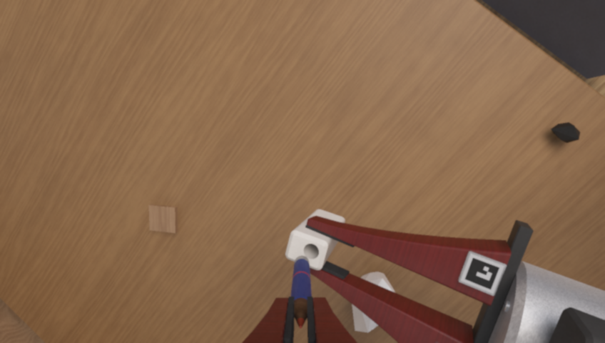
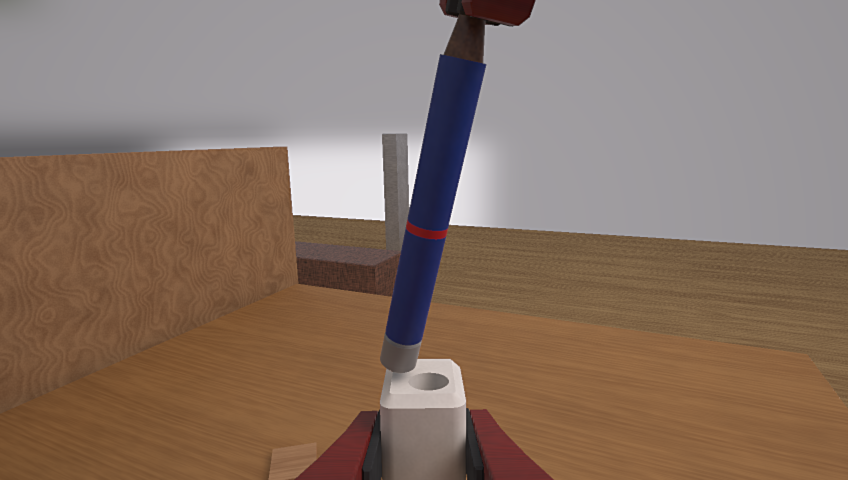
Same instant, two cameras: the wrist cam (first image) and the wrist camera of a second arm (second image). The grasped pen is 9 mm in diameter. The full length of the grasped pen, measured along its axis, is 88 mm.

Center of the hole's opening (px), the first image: (311, 251)
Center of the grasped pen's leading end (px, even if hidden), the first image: (301, 262)
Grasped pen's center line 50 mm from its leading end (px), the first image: (301, 290)
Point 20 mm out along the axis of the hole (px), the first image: (301, 263)
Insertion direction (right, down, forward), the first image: [0.29, -0.11, 0.95]
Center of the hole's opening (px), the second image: (428, 381)
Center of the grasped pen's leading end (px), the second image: (397, 363)
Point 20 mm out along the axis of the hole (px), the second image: (427, 299)
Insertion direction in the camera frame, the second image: [0.02, 0.99, 0.14]
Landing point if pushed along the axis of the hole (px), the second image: (397, 376)
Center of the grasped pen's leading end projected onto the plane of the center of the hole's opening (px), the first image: (303, 260)
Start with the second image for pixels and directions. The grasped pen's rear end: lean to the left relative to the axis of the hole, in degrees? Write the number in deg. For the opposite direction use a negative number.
-12
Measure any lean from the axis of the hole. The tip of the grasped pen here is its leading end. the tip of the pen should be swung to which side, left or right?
right
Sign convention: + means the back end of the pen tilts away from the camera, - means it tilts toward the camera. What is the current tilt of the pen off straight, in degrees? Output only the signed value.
-15
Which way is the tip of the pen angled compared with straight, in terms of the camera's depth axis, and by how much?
Away from the camera, 15°
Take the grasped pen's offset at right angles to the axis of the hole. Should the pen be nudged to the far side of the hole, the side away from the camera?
No
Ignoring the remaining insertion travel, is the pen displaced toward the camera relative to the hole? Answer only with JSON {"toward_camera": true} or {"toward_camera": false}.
{"toward_camera": false}
